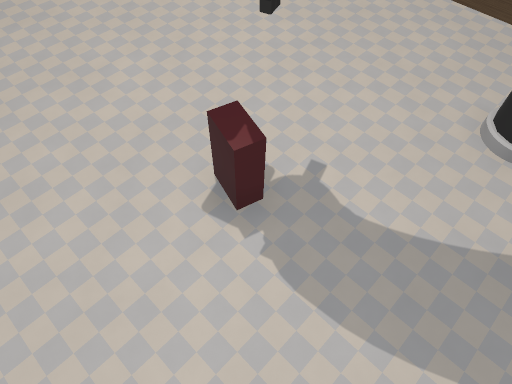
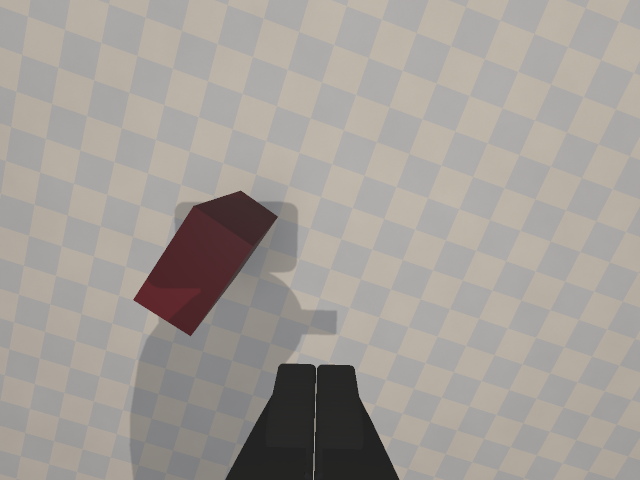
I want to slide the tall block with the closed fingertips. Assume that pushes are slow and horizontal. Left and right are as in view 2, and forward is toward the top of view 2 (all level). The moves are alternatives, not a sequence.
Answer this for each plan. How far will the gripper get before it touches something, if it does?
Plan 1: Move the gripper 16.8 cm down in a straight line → About 15.0 cm
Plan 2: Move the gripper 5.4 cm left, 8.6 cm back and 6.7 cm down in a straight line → All the way
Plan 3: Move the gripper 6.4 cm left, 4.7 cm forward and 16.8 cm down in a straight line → About 9.1 cm
